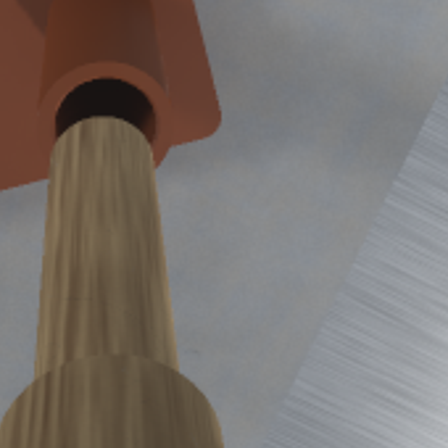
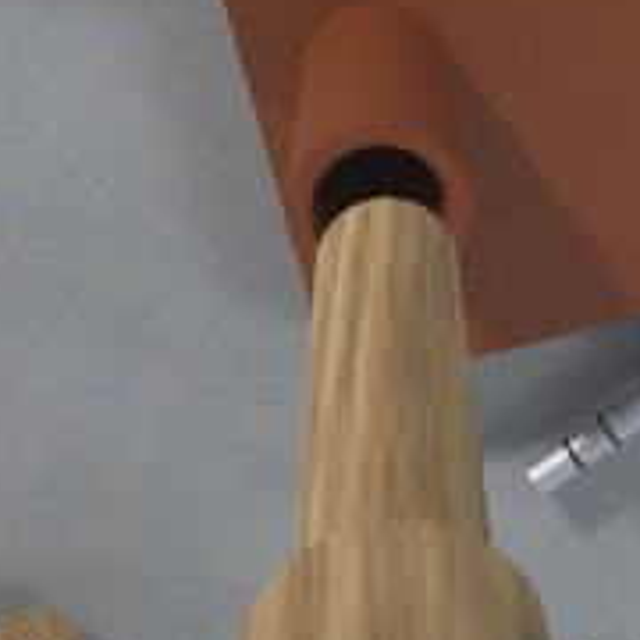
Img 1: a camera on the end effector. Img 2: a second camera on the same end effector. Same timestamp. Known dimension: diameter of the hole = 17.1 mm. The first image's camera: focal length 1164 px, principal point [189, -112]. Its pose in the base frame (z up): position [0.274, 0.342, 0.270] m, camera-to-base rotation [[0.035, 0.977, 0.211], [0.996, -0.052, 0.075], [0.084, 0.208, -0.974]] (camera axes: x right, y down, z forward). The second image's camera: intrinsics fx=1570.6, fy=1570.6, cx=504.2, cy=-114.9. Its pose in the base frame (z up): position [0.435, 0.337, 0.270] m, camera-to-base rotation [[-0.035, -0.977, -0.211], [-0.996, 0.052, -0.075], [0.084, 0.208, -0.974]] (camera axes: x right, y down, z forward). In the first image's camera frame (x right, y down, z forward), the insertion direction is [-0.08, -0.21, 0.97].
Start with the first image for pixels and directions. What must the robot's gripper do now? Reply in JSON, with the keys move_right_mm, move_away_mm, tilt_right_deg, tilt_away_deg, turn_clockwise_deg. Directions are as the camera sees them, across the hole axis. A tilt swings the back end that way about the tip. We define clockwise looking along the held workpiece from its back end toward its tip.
{"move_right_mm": 0.8, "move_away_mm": 0.0, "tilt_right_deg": 0, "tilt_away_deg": 0, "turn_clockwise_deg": 0}
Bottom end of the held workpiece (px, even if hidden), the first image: [101, 162]
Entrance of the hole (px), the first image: [105, 126]
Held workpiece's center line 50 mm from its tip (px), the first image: [106, 353]
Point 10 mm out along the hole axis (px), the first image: [106, 152]
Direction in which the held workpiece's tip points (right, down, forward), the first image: [-0.08, -0.21, 0.97]
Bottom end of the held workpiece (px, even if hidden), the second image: [386, 260]
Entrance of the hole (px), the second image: [378, 212]
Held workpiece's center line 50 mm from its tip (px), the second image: [393, 518]
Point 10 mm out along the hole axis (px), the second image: [379, 247]
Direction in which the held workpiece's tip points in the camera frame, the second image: [-0.08, -0.21, 0.97]
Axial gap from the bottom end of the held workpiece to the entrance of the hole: 13.7 mm
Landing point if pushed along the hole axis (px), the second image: [385, 212]
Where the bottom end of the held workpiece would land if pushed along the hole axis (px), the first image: [100, 127]
